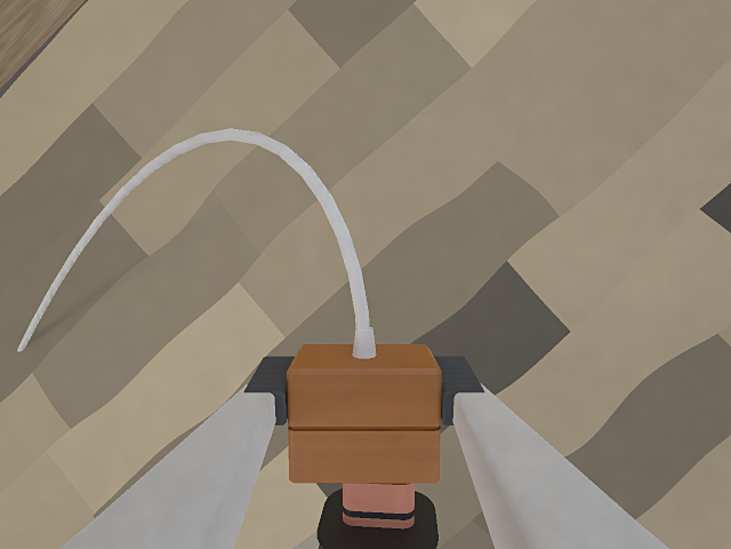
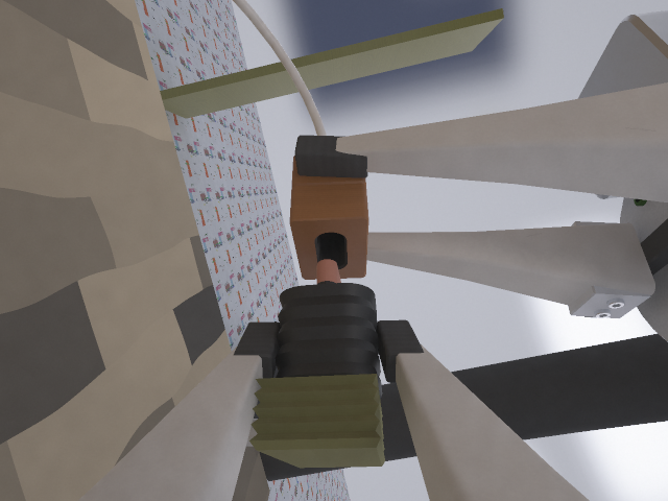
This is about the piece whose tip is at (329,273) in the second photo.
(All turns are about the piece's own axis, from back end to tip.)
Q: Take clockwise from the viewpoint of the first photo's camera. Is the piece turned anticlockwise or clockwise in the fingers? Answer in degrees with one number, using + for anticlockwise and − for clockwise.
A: -8
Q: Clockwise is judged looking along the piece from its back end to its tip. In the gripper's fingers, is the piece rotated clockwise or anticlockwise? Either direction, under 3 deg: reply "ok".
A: anticlockwise
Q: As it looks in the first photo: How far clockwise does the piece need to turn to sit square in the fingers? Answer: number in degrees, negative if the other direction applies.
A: -8
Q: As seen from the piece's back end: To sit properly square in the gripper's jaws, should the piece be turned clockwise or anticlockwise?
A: clockwise
